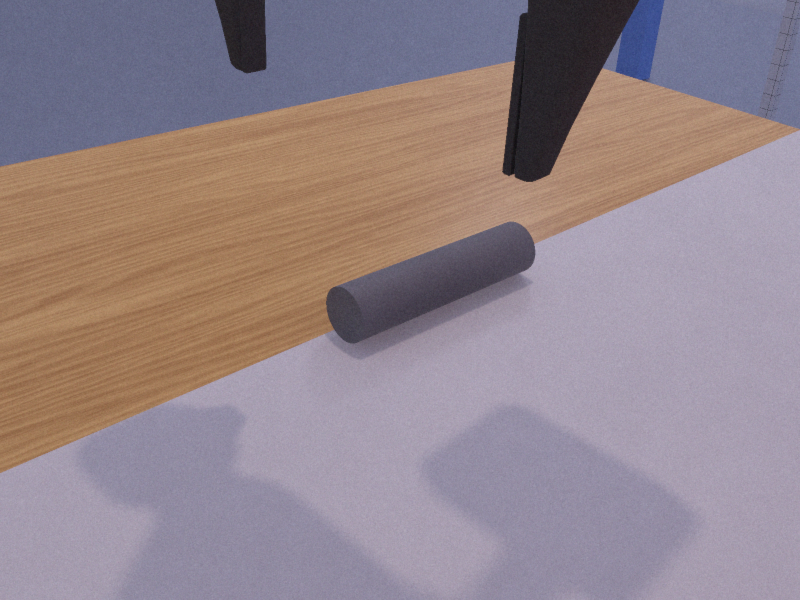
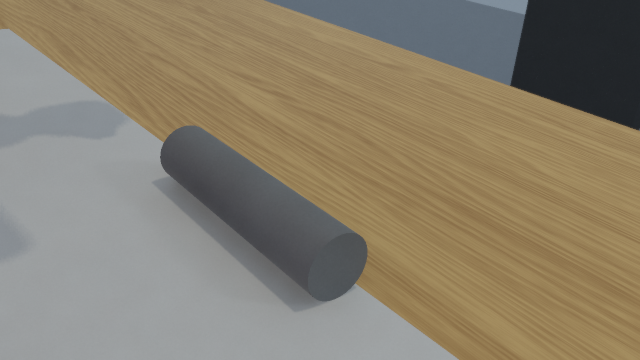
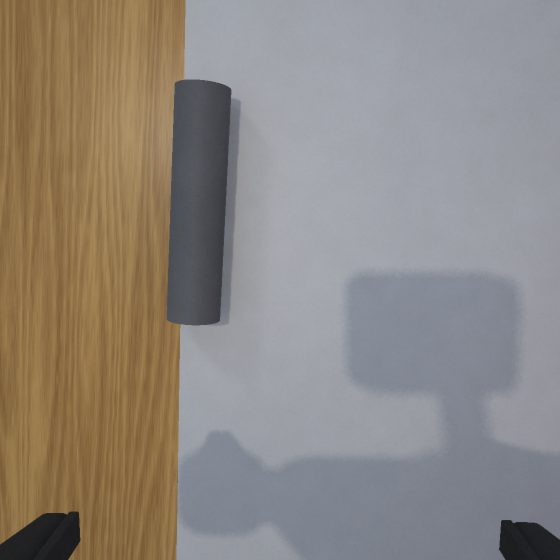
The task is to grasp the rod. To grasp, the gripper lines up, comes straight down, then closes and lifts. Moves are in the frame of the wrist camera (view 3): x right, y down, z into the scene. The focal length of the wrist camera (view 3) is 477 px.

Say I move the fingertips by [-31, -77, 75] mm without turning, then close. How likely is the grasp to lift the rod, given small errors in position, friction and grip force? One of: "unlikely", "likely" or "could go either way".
likely

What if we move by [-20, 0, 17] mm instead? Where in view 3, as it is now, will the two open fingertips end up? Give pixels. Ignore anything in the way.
[28, 488] and [382, 495]

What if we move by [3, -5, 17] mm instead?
[122, 467] and [478, 473]

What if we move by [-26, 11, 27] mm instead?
[21, 513] and [348, 520]

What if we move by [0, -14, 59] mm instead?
[155, 389] and [415, 393]
